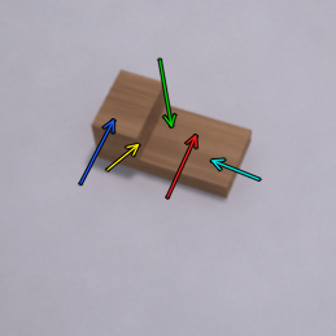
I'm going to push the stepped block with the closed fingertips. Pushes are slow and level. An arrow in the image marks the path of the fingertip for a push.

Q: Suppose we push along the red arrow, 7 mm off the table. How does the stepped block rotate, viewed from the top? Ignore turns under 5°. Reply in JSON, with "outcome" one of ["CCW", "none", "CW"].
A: {"outcome": "CCW"}
